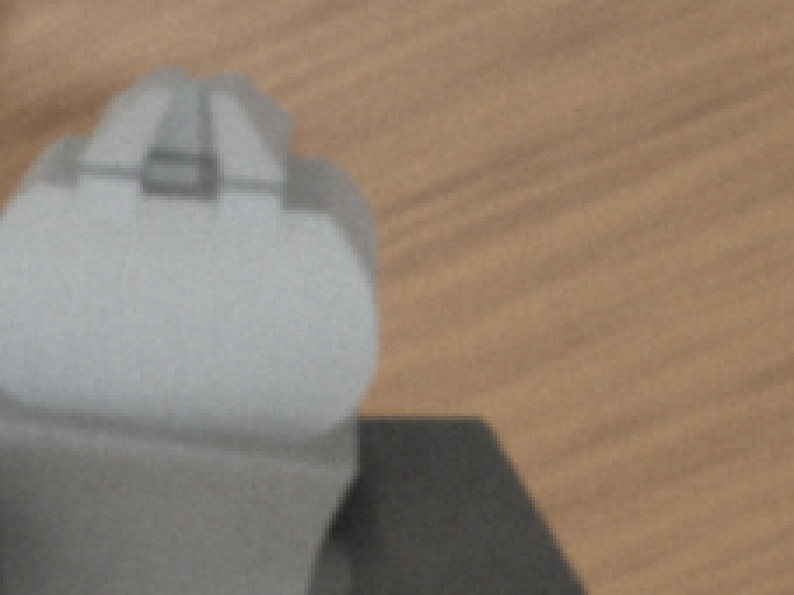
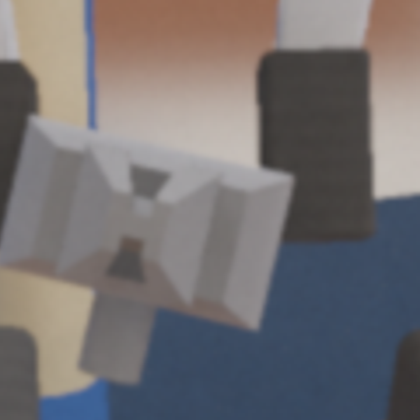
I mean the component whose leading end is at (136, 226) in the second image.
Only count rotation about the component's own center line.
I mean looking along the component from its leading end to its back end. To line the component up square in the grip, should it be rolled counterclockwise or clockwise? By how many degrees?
15° counterclockwise

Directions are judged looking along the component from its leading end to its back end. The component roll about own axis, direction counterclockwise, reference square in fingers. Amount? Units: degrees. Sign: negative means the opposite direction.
-15

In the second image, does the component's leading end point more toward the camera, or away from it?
toward
